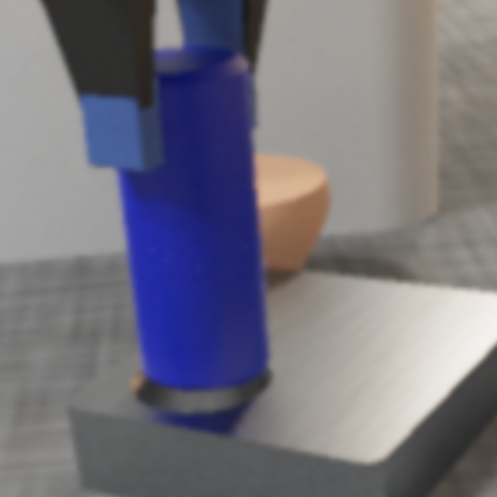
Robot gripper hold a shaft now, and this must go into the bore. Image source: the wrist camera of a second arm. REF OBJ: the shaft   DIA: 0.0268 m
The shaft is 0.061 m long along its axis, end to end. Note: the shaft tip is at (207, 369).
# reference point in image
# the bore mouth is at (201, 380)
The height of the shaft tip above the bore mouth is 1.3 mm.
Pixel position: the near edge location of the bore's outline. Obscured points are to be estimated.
(203, 408)

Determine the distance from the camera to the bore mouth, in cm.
27.3 cm

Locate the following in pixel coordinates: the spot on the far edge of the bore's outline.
(198, 355)

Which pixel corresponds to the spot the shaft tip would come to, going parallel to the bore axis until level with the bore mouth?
(208, 374)

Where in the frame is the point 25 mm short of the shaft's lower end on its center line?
(195, 252)

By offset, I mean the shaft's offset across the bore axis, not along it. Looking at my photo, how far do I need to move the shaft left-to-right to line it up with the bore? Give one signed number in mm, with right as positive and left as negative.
-1.6 mm

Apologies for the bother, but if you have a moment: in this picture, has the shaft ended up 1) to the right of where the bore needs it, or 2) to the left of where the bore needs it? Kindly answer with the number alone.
1

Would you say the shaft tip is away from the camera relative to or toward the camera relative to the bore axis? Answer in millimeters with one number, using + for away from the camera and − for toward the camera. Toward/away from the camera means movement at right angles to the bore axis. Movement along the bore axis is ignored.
+2.7

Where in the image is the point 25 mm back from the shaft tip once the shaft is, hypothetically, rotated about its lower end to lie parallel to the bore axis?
(195, 252)
